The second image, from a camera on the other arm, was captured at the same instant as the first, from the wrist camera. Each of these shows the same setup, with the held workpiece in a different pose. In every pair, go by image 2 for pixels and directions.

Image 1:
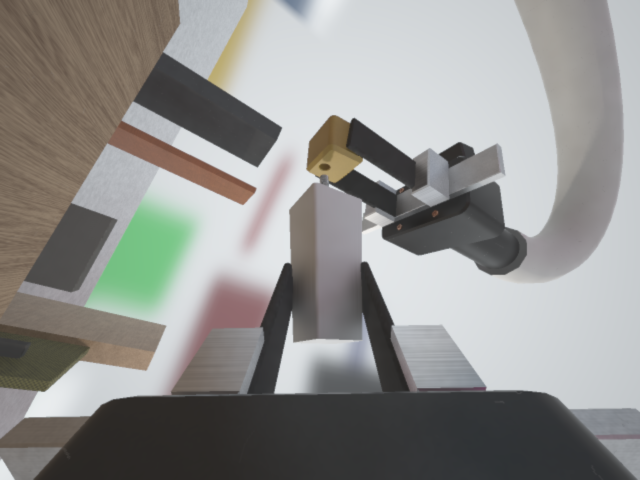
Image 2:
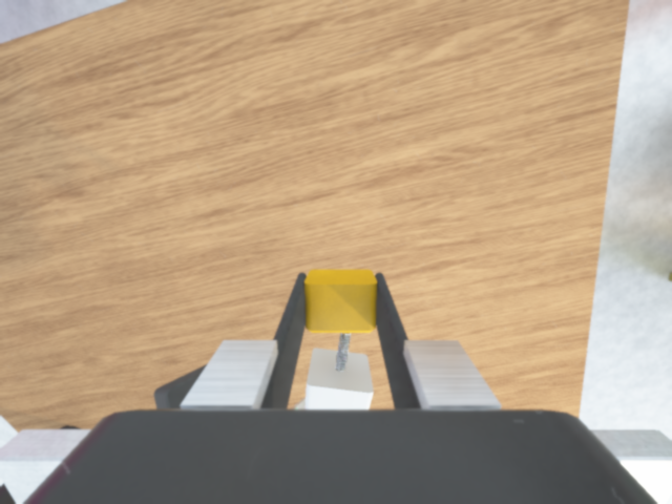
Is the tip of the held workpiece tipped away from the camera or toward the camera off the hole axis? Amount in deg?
0 deg
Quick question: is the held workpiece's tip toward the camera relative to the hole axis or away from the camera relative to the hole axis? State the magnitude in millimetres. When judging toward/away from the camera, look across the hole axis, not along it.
toward, 0.1 mm
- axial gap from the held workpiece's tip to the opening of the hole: 7.7 mm

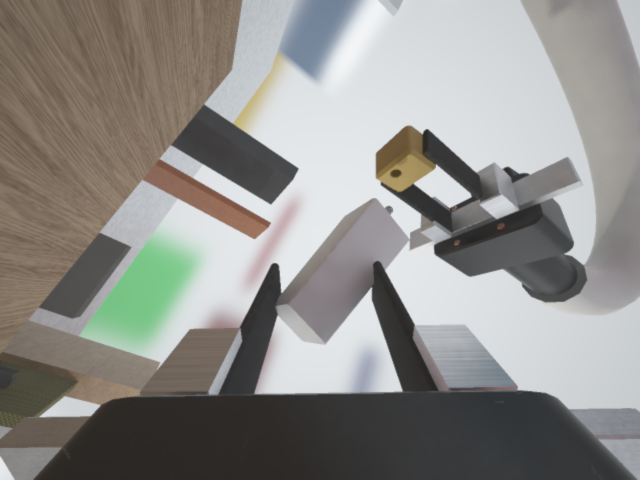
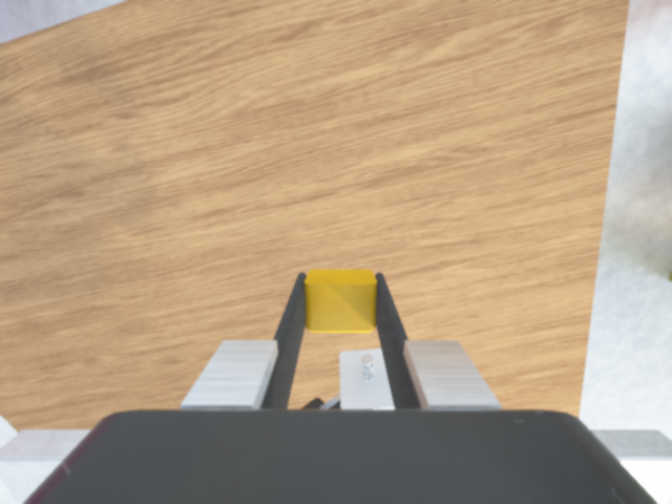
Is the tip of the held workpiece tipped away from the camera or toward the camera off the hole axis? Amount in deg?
toward, 31 deg
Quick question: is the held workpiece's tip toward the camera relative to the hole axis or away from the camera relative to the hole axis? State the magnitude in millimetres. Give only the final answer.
toward, 3.9 mm
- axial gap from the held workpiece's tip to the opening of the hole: 21.1 mm

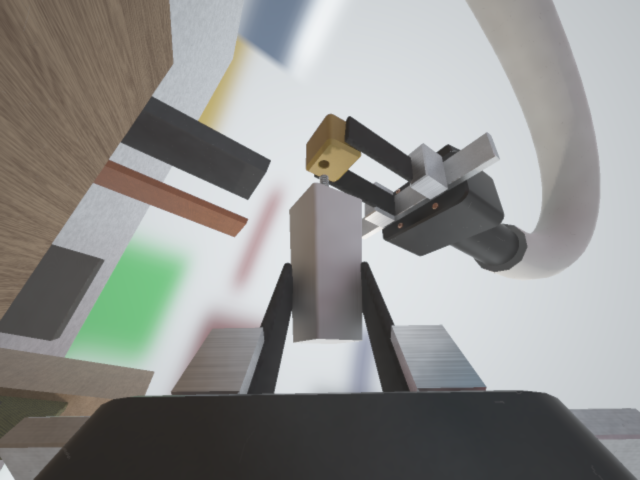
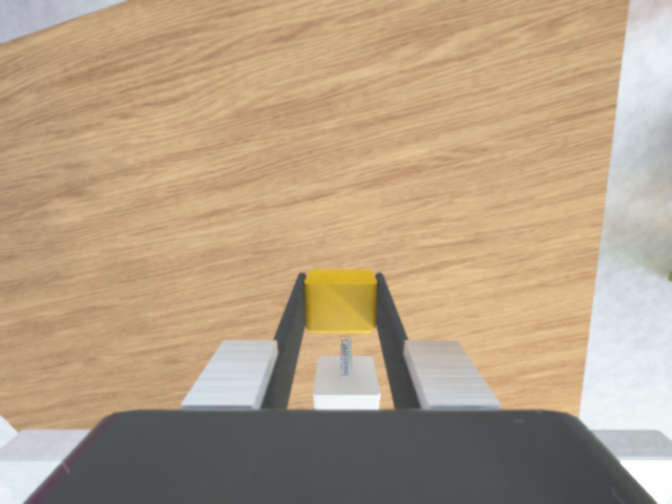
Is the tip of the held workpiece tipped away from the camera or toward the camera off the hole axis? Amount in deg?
0 deg
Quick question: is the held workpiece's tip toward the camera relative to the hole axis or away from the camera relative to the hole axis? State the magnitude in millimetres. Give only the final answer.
0.0 mm
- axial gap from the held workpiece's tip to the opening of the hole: 10.7 mm

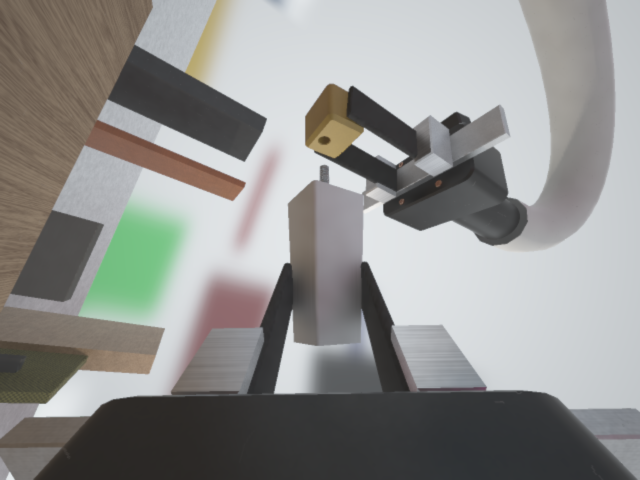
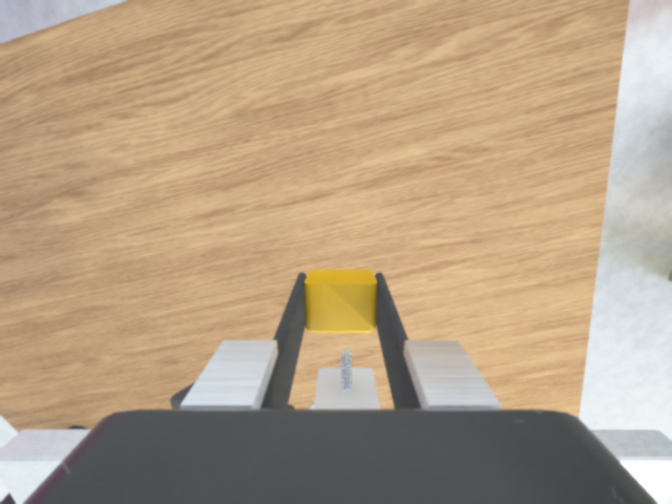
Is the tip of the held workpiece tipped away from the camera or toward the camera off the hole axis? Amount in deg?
0 deg
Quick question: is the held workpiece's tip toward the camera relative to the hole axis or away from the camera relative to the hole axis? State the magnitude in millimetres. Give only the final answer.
away, 0.3 mm
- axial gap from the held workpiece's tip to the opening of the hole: 19.5 mm
